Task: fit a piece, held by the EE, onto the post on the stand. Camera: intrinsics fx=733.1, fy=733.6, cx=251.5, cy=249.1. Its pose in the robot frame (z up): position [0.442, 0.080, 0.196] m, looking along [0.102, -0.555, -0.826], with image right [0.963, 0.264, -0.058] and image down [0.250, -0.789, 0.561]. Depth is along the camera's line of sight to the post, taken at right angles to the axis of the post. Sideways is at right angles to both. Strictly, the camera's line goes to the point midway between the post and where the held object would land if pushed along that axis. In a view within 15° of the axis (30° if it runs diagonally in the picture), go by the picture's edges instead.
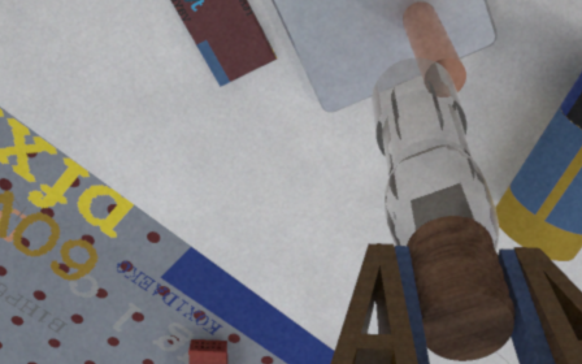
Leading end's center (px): (412, 96)
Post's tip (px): (445, 78)
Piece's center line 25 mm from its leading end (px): (426, 154)
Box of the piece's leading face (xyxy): [371, 57, 454, 133]
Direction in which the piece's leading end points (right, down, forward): [0.08, -0.58, 0.81]
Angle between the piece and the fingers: 3 degrees
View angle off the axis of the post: 24 degrees
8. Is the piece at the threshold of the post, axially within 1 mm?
No
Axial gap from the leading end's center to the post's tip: 5 mm
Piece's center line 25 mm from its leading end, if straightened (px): (430, 151)
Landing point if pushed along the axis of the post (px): (410, 87)
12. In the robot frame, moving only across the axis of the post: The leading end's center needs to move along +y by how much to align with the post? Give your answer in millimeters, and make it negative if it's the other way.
4
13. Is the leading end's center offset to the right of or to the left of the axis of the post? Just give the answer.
Left
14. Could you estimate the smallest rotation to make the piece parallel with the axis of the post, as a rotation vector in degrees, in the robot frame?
[-2, 1, 0]
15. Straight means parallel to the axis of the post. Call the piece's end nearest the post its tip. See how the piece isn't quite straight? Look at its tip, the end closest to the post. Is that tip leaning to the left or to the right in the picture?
Right
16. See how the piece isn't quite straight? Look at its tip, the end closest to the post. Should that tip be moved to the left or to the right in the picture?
Left
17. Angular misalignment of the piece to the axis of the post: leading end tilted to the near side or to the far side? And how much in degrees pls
1 degree to the near side
